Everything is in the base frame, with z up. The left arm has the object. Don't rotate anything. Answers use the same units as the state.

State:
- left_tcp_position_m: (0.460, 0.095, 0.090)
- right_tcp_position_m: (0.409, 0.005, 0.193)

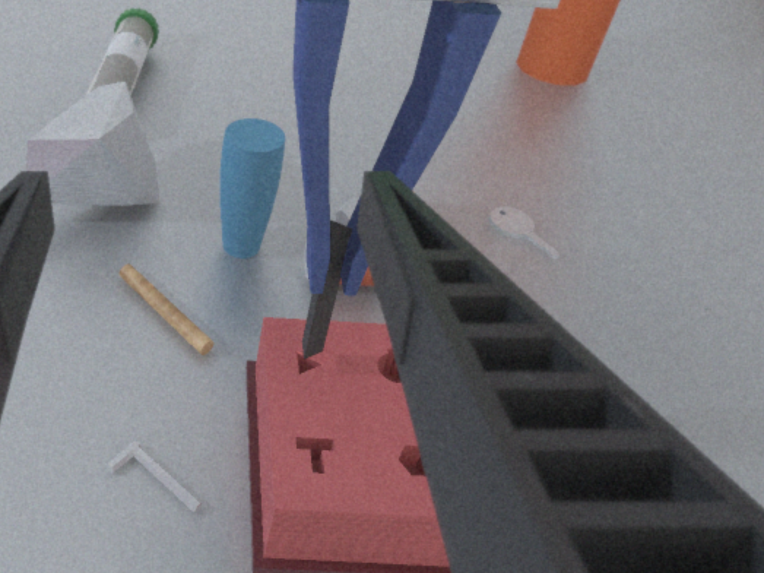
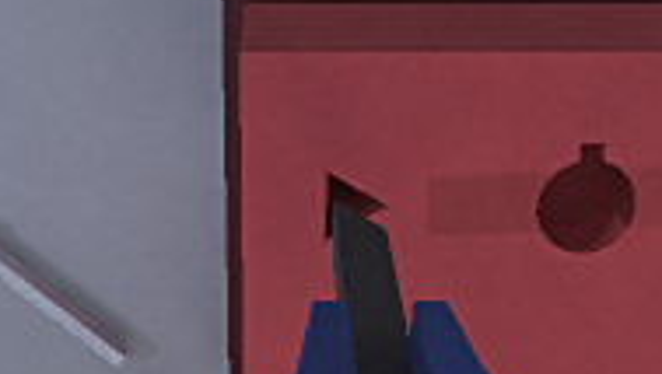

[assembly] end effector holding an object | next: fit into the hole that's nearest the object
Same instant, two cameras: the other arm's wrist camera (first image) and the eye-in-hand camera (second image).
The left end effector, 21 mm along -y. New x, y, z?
(0.460, 0.074, 0.090)
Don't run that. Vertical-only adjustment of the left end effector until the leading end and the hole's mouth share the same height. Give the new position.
(0.460, 0.095, 0.082)
